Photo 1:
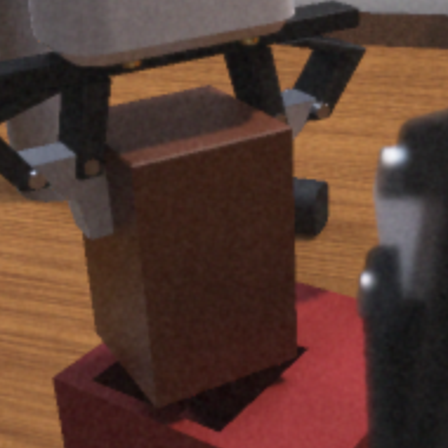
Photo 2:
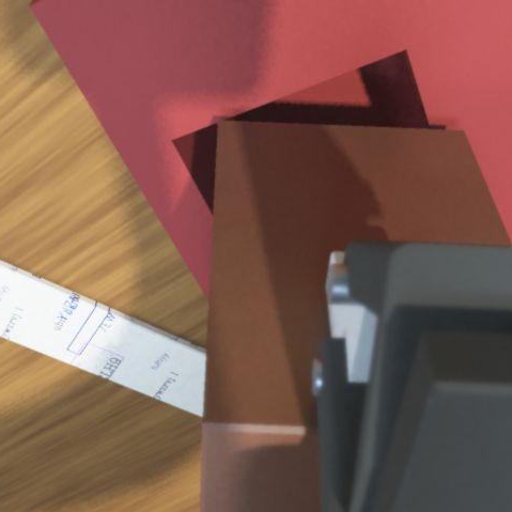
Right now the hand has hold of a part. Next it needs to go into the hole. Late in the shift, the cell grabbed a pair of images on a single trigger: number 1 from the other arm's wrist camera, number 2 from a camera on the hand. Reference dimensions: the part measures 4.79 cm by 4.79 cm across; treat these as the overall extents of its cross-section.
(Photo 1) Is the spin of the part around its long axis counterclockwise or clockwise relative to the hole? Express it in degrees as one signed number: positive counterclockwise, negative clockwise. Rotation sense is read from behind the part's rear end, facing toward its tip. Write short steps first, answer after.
Across its tip, its midline runs from (126, 368) to (256, 324)
Matched to the hole, that would run from (146, 383) to (235, 312)
So it's rolled about 26° clockwise
Answer: -26
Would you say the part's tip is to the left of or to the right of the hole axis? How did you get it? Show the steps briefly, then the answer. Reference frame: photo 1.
Tip at (193, 345), hole at (201, 364)
Gap along the axis ≈ 7.9 mm
Pushed straight in, it lands at (195, 366)
Its miss has a component of 6.7 px left
Scale that way ≈ 3.09 px/mm
Offset = 6.7 / 3.09 = 2.2 mm
Answer: Left
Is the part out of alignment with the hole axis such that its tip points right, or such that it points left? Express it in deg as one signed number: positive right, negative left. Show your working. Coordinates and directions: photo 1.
Tip at (193, 345)
50 mm back along its center line: (182, 203)
If it were straight, that would be at (181, 203)
The difference has a component of 0.6 px right
At about 3.39 px/mm, that's 0.6 / 3.39 = 0.2 mm
Its rear end leans asin(0.2 / 50) = 0° that way
Answer: 0
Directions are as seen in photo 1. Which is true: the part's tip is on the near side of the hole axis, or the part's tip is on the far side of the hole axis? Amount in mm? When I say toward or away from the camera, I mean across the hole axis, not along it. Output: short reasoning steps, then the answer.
Photo 1: tip at (193, 345), hole at (201, 364)
Photo 2: tip at (325, 222), hole at (324, 193)
Let g be the gap along the axis, d the offset away from photo 1's camera, and s the offset to the right in photo 1
s ≈ -2.2 mm
In photo 1 it looks 6.0 mm out along the axis: 0.83 g + 0.56 d = 6.0
In photo 2 it looks 6.4 mm out along the axis: 0.57 g - 0.5 d - 0.65 s = 6.4
Solving: g = 7.9 mm, d = -1.0 mm
Answer: Near side, 1.0 mm
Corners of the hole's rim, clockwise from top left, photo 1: (91, 380), (187, 308), (309, 348), (219, 432)
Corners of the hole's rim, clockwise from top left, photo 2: (171, 140), (406, 49), (464, 241), (261, 303)
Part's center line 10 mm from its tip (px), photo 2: (329, 251)
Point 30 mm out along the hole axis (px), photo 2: (335, 281)
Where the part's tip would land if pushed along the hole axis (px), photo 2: (322, 201)
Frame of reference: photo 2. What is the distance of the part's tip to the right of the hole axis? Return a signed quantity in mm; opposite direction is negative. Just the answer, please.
-0.5
